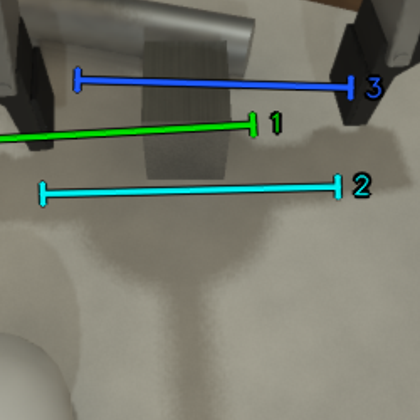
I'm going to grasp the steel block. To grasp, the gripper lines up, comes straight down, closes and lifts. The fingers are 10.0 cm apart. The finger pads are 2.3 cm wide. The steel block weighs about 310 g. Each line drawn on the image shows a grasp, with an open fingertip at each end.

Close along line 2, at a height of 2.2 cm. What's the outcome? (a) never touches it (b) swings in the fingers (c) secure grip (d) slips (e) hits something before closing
a
